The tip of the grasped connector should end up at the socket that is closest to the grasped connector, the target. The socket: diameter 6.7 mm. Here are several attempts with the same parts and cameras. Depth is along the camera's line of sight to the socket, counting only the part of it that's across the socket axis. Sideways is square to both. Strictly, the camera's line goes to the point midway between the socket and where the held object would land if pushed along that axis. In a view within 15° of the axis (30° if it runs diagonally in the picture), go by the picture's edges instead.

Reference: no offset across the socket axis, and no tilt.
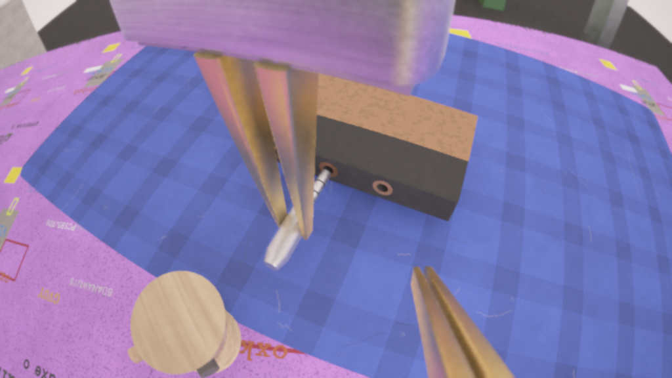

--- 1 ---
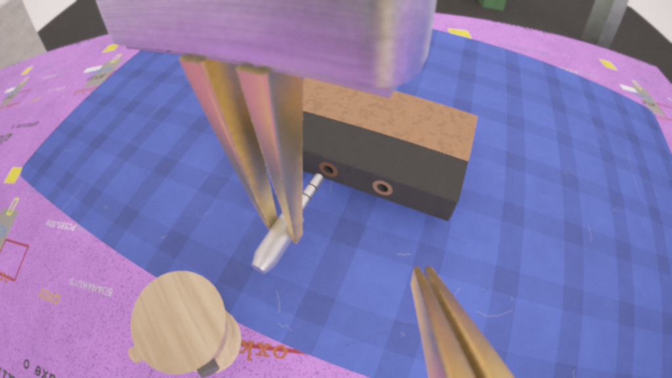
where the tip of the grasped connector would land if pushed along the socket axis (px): (324, 168)
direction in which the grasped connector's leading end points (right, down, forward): [0.45, -0.72, 0.53]

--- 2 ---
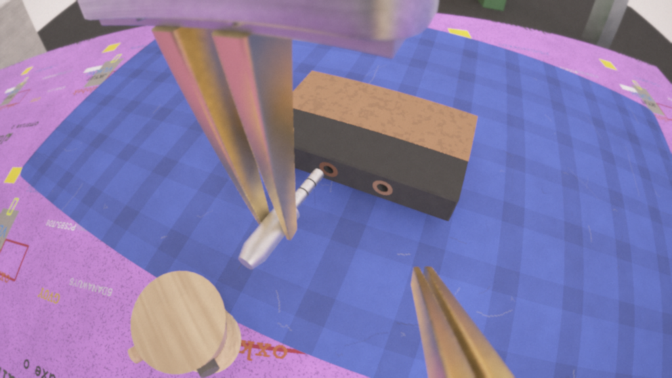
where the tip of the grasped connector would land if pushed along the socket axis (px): (328, 157)
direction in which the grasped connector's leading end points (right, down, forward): [0.48, -0.65, 0.59]

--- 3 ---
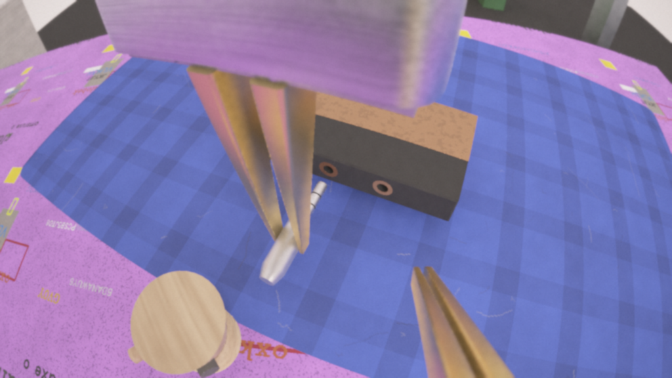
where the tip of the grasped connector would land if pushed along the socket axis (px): (330, 171)
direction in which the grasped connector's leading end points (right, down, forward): [0.40, -0.73, 0.55]

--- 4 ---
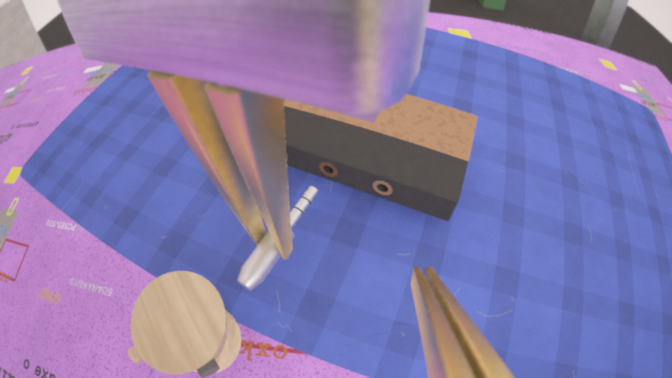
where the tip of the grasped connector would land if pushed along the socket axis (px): (328, 166)
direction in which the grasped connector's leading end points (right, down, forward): [0.49, -0.70, 0.51]

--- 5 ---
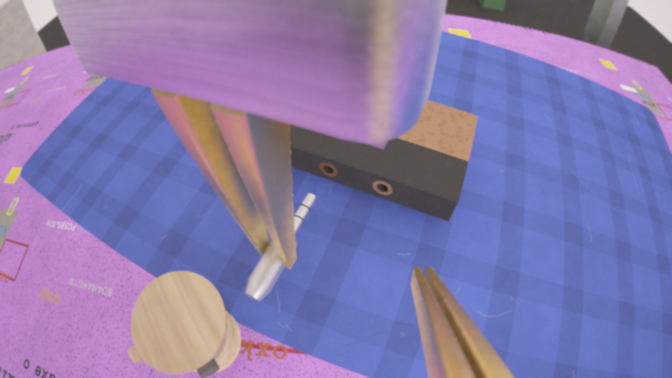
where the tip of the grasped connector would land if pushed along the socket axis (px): (328, 169)
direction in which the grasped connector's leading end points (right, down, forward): [0.41, -0.74, 0.54]

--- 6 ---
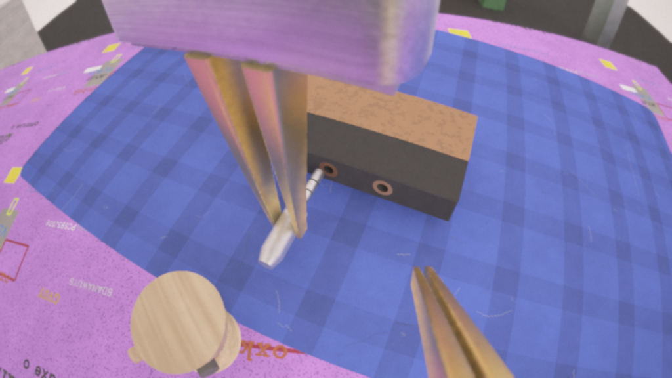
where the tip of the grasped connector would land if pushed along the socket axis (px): (322, 167)
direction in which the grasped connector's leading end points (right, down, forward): [0.39, -0.74, 0.55]

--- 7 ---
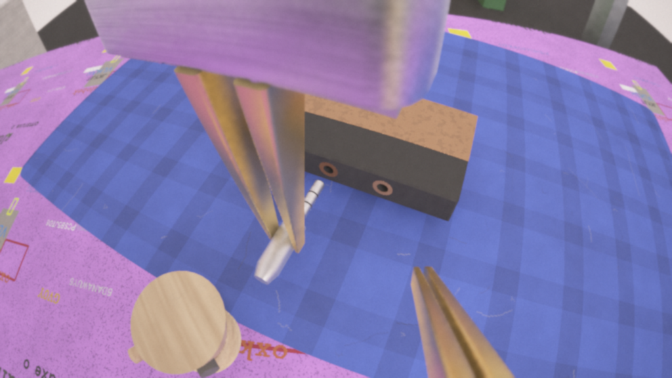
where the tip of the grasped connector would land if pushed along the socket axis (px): (328, 169)
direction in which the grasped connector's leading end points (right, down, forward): [0.42, -0.73, 0.53]
